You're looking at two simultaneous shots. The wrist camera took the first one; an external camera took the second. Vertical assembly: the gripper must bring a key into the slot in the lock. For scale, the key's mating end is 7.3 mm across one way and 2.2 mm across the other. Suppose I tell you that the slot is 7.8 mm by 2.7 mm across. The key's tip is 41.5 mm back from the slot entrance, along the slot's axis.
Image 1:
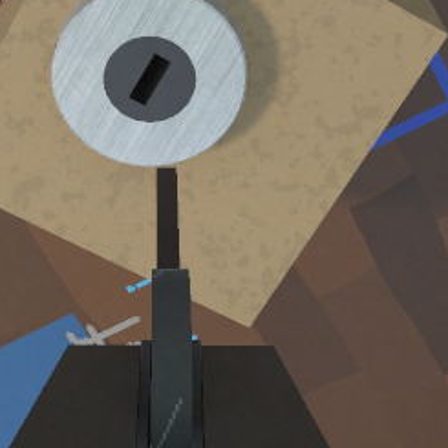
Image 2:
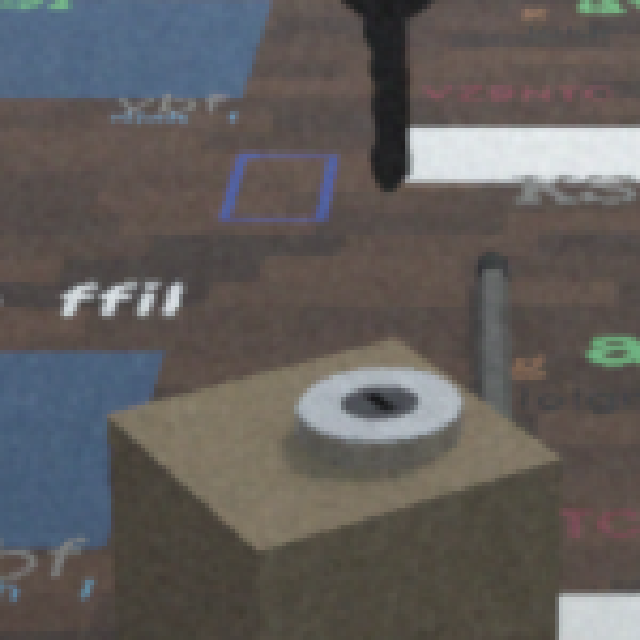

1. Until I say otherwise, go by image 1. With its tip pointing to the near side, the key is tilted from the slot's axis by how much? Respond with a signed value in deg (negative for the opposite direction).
1
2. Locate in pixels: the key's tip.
[166, 184]
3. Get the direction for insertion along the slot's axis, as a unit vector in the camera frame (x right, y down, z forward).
[-0.04, -0.41, 0.91]
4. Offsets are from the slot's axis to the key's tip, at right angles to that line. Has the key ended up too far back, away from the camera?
No
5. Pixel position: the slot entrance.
[149, 79]
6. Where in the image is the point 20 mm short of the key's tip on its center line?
[167, 274]
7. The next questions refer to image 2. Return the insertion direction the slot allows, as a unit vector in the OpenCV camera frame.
[-0.06, 0.94, 0.32]
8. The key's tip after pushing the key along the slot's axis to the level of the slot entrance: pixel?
[391, 412]
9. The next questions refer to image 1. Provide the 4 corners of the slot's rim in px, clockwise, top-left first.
[154, 53], [171, 61], [145, 105], [128, 97]
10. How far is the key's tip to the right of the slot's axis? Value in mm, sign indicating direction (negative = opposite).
2.3
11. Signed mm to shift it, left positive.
2.3 mm
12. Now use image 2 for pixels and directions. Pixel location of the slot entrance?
[380, 402]
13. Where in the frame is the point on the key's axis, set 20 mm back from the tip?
[385, 76]
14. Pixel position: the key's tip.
[389, 189]
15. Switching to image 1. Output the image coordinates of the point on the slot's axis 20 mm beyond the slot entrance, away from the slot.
[147, 137]
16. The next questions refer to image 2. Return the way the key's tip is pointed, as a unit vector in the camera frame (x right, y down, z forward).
[-0.05, 0.94, 0.33]
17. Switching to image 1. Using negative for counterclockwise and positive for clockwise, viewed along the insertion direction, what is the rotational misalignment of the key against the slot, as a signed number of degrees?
-29°
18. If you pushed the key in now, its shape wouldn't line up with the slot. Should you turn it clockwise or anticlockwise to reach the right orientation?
Turn it clockwise.
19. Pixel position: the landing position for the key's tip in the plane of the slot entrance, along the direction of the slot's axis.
[166, 55]
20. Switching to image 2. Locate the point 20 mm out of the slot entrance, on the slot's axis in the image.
[378, 297]
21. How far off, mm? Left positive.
-1.9 mm
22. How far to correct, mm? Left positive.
1.9 mm
